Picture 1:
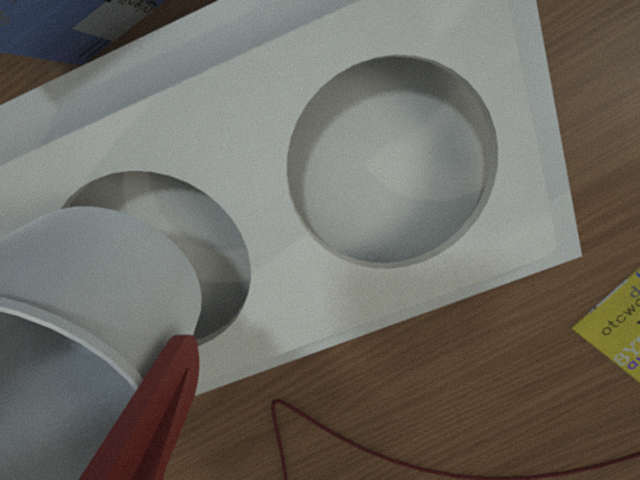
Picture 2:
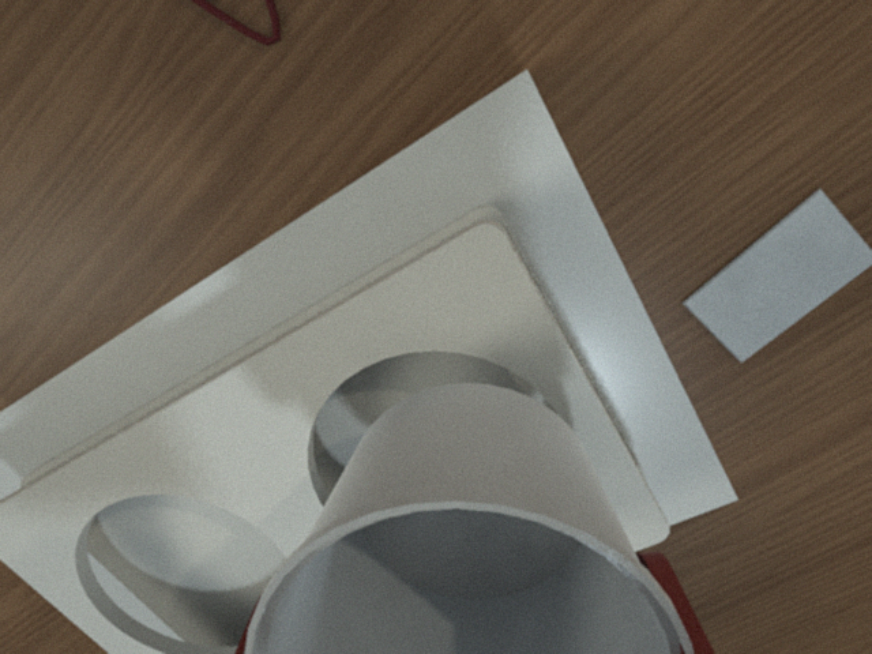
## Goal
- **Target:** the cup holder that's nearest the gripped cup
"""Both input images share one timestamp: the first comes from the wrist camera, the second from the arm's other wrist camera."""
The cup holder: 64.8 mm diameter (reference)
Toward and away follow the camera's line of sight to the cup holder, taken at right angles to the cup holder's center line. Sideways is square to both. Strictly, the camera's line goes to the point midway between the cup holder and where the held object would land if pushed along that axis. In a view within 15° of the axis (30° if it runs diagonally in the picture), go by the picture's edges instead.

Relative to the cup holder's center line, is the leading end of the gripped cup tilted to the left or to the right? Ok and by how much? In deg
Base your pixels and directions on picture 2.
1 degree right
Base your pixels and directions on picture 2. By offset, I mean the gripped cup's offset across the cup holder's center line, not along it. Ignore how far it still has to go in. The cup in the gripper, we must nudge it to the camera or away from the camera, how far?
Away from the camera, 2.9 mm.
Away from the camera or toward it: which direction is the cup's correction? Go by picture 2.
Away from the camera.
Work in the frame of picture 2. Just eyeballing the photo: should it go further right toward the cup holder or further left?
It should go further left.
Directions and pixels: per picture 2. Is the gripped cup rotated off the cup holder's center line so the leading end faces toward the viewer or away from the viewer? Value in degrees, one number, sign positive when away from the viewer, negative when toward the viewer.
7
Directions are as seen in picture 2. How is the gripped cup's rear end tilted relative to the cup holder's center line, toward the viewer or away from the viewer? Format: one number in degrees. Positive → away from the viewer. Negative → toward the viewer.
-7
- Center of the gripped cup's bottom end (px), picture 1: x=108, y=291
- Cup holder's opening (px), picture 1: x=151, y=269
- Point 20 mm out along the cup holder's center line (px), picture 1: x=124, y=299
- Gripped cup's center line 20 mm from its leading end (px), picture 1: x=71, y=337
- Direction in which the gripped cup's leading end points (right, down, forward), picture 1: [-0.03, -0.45, 0.89]
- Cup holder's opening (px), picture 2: x=437, y=470
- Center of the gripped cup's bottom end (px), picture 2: x=470, y=498
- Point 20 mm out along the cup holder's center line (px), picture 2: x=432, y=531
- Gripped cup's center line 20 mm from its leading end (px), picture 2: x=468, y=562
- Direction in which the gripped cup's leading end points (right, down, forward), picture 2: [0.08, -0.27, 0.96]
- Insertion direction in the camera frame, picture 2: [0.06, -0.38, 0.92]
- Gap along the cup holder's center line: 12.5 mm
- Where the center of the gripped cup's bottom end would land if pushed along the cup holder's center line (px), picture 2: x=470, y=462
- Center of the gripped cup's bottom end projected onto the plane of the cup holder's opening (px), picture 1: x=127, y=273
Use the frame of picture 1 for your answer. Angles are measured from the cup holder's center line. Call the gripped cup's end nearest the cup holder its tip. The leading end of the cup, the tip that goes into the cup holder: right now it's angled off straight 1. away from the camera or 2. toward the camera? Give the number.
2
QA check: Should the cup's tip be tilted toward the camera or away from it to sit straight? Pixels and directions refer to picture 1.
The tip should be tilted 4° away from the camera.
